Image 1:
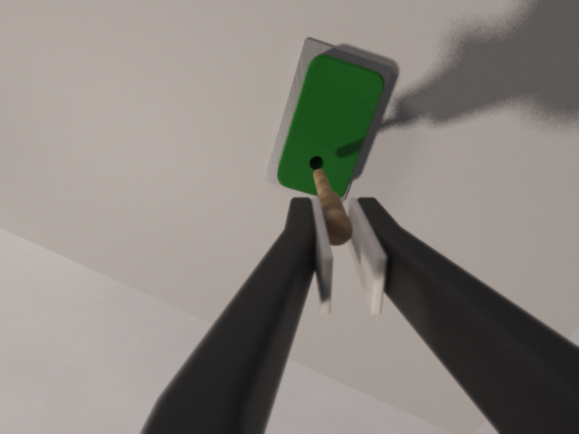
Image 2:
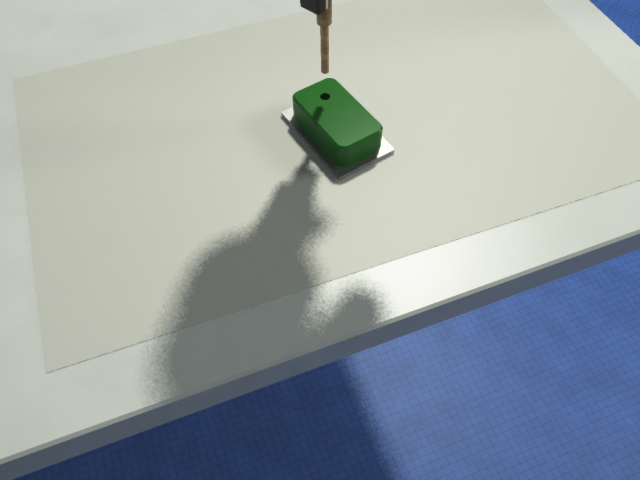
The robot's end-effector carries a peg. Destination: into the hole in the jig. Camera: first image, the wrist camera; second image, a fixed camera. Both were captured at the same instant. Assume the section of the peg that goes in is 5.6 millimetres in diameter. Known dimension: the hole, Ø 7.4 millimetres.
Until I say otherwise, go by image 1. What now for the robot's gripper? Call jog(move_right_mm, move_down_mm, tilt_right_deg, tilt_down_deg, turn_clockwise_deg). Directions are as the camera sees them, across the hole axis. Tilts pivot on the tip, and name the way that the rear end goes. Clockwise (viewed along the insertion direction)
jog(0.3, 0.0, 0, -1, 0)
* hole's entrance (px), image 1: (316, 163)
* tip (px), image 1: (319, 174)
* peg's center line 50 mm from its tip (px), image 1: (331, 214)
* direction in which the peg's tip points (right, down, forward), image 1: [-0.01, -0.37, 0.93]
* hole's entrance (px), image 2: (325, 96)
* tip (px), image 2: (325, 71)
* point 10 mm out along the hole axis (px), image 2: (324, 85)
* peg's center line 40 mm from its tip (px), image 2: (324, 20)
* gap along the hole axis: 0.0227 m
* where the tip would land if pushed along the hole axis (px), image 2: (325, 96)
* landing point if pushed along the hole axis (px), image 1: (316, 163)
